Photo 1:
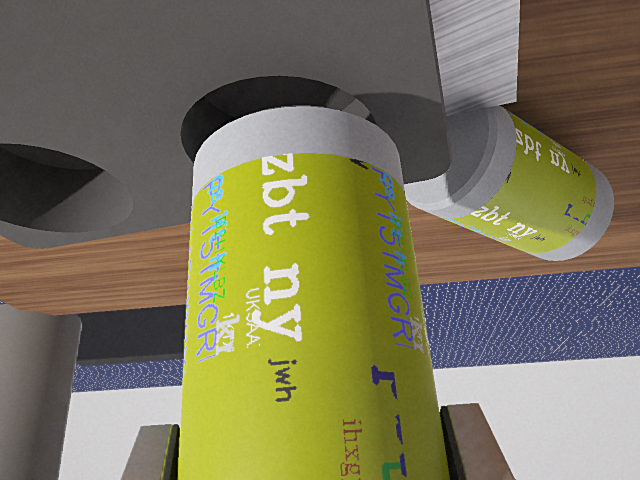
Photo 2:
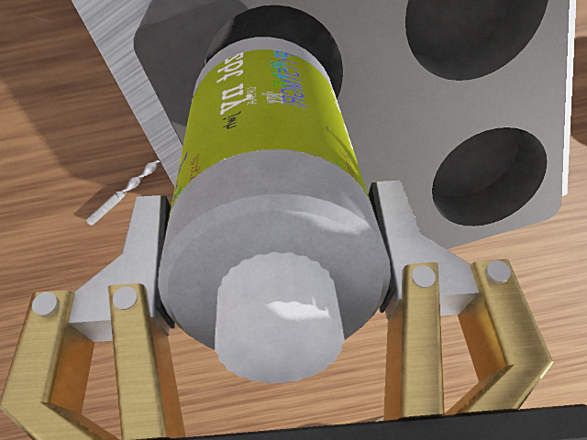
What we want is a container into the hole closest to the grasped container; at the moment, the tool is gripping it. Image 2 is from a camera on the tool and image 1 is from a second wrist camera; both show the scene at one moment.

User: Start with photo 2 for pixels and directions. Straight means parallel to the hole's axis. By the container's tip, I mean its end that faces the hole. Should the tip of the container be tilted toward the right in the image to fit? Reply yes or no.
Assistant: no

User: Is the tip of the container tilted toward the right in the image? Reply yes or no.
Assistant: yes

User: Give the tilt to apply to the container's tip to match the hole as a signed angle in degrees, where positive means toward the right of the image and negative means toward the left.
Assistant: -2°

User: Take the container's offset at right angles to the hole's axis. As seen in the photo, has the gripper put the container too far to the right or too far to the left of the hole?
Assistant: It has put it too far to the left.

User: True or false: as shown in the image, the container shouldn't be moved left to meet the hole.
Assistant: True

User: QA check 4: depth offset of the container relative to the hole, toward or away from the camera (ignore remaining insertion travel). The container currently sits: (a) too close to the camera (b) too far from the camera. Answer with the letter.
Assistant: b

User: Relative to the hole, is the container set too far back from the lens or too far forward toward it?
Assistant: Too far back from the lens, 4 mm.

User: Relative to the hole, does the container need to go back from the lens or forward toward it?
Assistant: Forward toward the lens, 4 mm.
